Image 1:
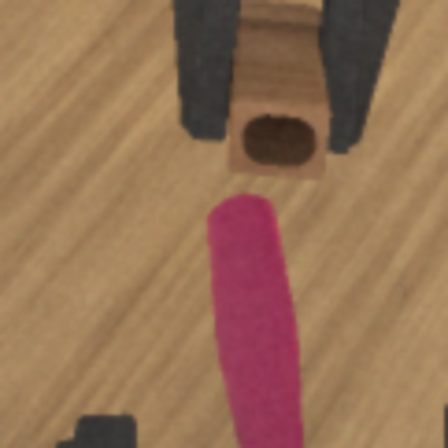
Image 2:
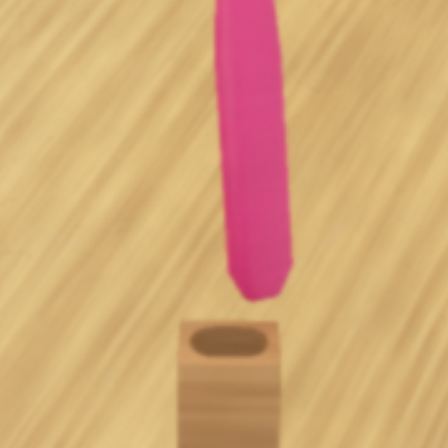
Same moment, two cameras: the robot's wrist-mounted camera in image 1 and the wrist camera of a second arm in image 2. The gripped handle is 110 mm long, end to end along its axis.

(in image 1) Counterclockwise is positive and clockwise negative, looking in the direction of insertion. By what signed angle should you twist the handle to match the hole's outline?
-18°
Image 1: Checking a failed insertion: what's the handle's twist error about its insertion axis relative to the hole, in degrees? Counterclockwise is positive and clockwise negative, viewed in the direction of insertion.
18°
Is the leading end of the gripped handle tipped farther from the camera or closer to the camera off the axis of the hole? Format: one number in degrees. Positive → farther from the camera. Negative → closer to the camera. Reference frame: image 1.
-2
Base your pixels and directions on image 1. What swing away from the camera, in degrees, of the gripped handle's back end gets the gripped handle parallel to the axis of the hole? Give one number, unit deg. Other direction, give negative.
-2
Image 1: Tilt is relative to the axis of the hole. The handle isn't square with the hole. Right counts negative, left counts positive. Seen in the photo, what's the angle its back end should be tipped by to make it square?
4°
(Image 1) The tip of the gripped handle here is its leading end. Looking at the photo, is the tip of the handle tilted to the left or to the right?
To the left.
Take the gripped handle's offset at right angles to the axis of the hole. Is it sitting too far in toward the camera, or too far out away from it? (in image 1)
Too far out away from it
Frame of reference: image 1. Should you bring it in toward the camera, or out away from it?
In toward the camera
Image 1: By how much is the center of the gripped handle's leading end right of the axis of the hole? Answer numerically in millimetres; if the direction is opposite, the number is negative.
-5.8
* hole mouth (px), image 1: (279, 140)
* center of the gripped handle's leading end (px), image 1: (239, 207)
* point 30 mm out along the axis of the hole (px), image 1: (284, 231)
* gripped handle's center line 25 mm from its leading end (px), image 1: (251, 297)
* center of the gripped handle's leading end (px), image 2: (261, 293)
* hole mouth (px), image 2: (229, 341)
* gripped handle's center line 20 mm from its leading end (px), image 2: (254, 160)
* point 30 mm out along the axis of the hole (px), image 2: (230, 128)
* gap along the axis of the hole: 1.7 mm
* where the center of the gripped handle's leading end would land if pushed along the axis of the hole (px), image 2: (261, 304)
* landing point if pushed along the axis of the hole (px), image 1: (239, 202)
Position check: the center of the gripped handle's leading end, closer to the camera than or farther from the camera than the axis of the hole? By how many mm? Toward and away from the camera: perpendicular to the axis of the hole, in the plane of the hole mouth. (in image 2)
9.2 mm farther
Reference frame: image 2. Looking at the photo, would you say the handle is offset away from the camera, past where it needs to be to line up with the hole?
Yes
